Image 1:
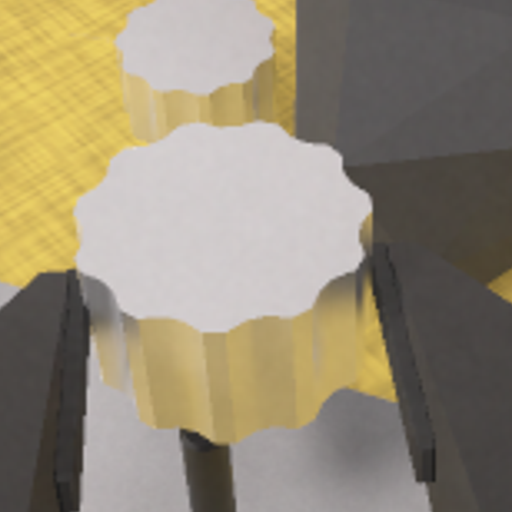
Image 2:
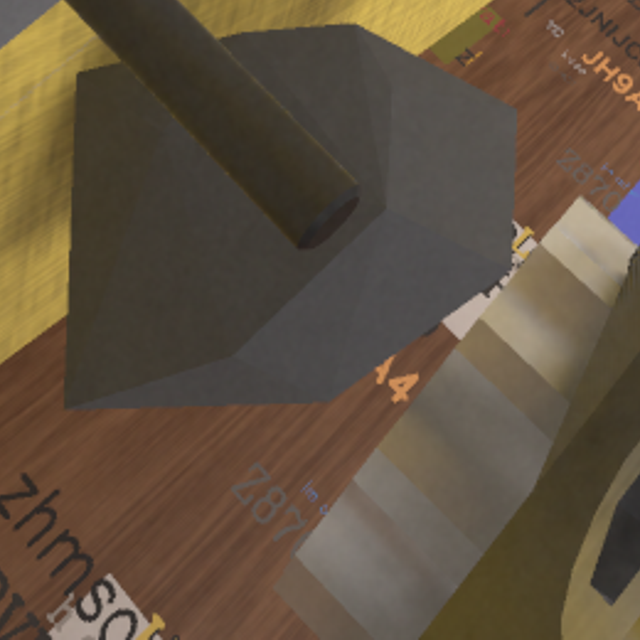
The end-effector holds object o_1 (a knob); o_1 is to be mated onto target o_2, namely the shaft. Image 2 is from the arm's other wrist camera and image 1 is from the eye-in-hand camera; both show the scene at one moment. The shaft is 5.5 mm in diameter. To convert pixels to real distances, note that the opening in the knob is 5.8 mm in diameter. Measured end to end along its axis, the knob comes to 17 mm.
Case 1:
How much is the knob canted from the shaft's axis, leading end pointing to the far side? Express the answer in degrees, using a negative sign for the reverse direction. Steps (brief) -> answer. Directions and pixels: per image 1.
Leading end at (232, 331)
10 mm back along its center line: (226, 267)
If it were straight, that would be at (227, 272)
The difference has a component of 5.1 px to the far side
At about 7.52 px/mm, that's 5.1 / 7.52 = 0.7 mm
Its rear end leans asin(0.7 / 10) = 4° that way, so its leading end points to the near side
Answer: -4

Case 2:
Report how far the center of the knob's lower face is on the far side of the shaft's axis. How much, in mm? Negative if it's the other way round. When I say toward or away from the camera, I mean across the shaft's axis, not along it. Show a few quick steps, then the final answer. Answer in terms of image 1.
Image 1: leading end at (232, 331), shaft at (203, 428)
Image 2: leading end at (442, 372), shaft at (334, 222)
Let g be the gap along the axis, d the offset away from image 1's camera, and s the offset to the right in image 1
s ≈ 4.2 mm
In image 1 it looks 9.9 mm out along the axis: 0.55 g + 0.83 d - 0.02 s = 9.9
In image 2 it looks 12.9 mm out along the axis: 0.97 g + 0.19 d + 0.11 s = 12.9
Solving: g = 12.0 mm, d = 4.1 mm
Answer: 4.1
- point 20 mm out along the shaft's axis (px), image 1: (190, 319)
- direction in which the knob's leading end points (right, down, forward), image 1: [0.04, 0.68, 0.73]
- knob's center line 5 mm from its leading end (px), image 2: (494, 422)
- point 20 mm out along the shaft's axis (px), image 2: (540, 437)
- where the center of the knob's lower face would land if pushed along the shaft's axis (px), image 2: (329, 252)
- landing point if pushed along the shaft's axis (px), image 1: (237, 394)

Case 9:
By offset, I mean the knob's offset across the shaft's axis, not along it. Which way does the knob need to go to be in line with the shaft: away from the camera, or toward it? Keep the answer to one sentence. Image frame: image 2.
It needs to go toward the camera.
